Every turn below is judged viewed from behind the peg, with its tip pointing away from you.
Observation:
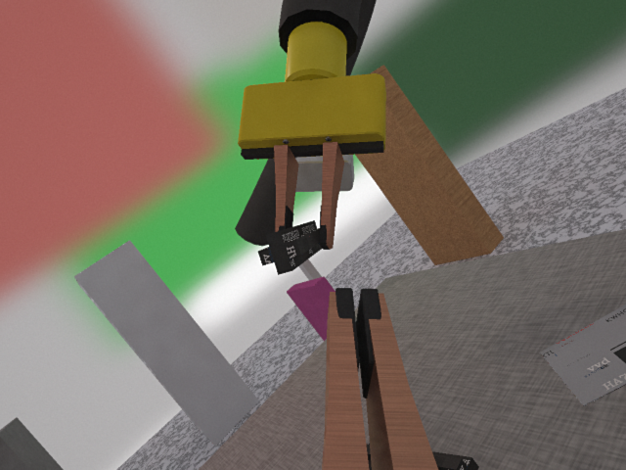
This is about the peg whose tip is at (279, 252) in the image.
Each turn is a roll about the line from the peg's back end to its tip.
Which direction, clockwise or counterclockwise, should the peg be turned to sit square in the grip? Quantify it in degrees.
16° counterclockwise
